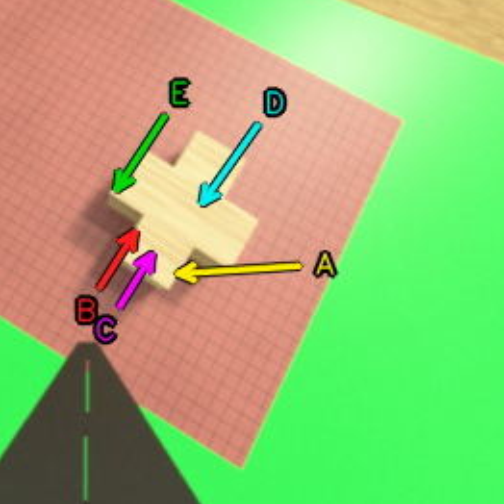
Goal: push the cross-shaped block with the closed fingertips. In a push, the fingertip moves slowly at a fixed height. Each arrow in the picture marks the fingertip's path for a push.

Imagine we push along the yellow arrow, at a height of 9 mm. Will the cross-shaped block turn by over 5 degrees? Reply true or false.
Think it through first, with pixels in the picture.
The push goes from (298, 266) to (178, 273).
In the picture, it goes mostly left.
The center of mass is at (177, 211).
The push's line passes below the center of mass.
Pushing left, below the center of mass, turns it clockwise.
Answer: true
